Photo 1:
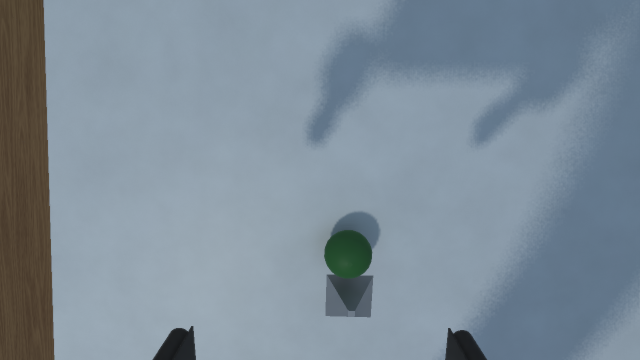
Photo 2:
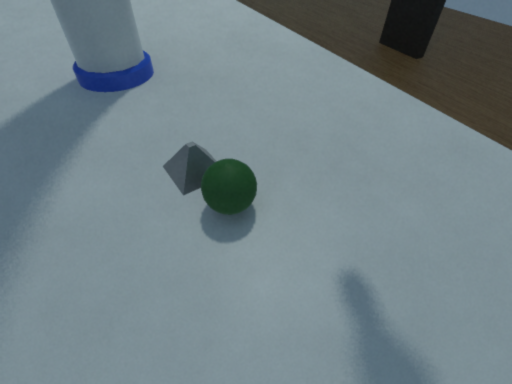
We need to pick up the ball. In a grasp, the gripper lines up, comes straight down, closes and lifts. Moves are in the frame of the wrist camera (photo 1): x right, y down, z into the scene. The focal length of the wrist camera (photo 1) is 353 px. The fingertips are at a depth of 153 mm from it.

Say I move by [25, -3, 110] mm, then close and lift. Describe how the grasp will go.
The fingers miss it, and close on air.

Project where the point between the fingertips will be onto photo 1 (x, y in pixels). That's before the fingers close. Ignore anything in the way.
[353, 271]

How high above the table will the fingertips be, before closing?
47 mm

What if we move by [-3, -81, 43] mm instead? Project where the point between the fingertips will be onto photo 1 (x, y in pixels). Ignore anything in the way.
[315, 163]

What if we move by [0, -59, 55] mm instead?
[320, 201]

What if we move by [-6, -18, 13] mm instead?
[308, 292]
